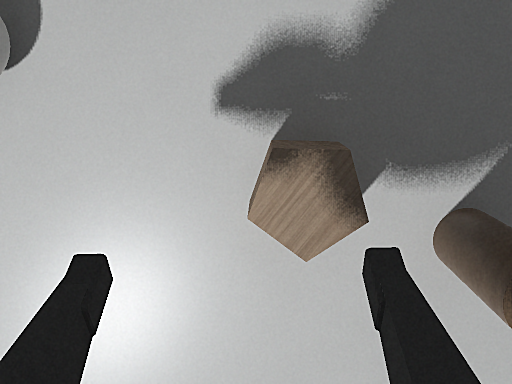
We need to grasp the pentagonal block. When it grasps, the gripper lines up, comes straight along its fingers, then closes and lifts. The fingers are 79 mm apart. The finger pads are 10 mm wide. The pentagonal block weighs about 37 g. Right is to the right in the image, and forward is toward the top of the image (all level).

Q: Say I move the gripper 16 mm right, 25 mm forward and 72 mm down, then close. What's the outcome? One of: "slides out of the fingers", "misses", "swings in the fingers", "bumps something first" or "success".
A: success
